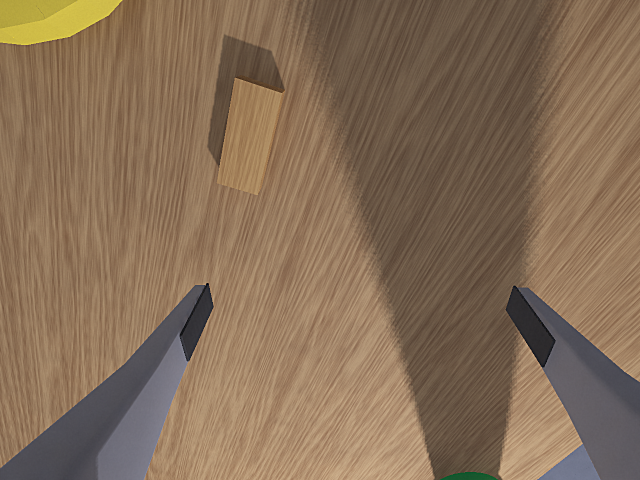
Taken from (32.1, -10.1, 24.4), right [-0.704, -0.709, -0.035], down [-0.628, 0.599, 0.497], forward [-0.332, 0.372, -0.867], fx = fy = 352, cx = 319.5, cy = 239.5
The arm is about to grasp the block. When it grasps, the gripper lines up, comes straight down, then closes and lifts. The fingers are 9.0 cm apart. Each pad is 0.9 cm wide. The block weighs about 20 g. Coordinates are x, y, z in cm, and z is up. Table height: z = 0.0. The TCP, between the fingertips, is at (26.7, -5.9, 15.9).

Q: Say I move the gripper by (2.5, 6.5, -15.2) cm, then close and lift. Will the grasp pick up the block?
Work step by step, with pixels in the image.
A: Open fingertips: (194, 191) and (317, 191)
Their height above the table: 0.7 cm
Way in: clear.
The fingers overlap it by 0.9 cm from their tips.
They meet a corner or a slope.
That's too steep for friction to hold.
Answer: No.

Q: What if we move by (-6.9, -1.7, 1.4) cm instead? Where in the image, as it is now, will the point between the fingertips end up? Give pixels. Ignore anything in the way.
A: (548, 421)

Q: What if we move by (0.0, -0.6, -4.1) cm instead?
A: (362, 223)
